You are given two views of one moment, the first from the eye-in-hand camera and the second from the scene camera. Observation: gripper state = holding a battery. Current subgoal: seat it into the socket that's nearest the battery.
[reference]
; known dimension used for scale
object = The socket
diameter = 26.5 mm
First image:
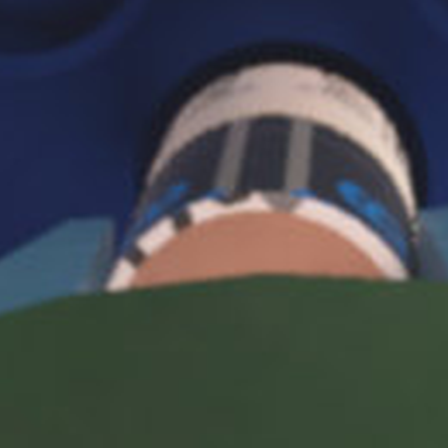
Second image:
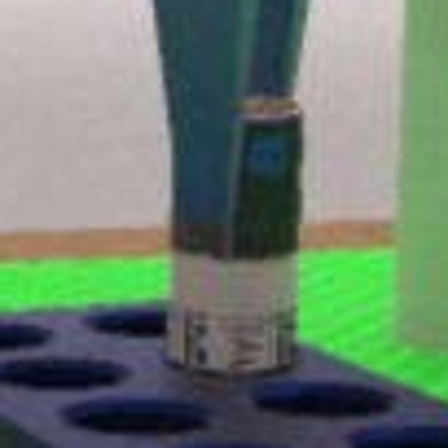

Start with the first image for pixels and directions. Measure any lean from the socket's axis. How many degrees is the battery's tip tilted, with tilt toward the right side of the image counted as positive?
3°
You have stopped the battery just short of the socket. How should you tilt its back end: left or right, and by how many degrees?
Right, 3°
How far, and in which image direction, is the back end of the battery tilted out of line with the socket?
3° to the left
